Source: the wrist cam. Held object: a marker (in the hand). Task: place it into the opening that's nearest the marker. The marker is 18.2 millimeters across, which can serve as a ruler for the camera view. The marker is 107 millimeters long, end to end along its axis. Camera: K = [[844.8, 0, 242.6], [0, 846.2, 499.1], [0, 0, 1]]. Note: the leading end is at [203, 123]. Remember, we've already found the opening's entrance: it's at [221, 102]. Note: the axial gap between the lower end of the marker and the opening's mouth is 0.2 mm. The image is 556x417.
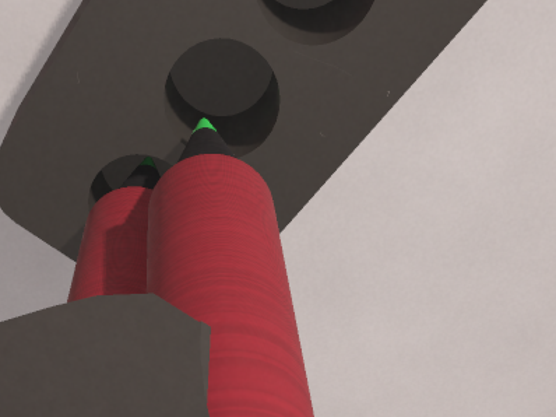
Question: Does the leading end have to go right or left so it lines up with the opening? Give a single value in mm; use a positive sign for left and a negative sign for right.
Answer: -3
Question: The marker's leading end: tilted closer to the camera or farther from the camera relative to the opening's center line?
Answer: Closer
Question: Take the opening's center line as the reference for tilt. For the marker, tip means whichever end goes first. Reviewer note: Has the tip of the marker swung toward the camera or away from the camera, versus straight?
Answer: The tip has swung 2° toward the camera.
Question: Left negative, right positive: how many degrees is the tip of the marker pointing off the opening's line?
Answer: -3°
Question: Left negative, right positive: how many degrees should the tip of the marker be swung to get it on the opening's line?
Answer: 3°
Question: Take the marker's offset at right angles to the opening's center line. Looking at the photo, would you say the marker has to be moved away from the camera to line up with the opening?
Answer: No
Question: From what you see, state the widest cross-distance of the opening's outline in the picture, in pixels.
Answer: 122
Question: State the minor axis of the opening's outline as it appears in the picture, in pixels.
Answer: 116
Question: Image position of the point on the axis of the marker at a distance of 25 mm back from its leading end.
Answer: [209, 192]
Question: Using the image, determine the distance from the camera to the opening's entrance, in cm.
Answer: 15.7 cm
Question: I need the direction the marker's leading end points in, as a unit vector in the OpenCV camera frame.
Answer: [-0.07, -0.72, 0.69]
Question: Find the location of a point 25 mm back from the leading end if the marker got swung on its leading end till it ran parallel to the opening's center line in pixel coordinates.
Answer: [202, 187]
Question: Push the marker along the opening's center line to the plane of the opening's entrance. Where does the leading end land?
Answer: [203, 123]
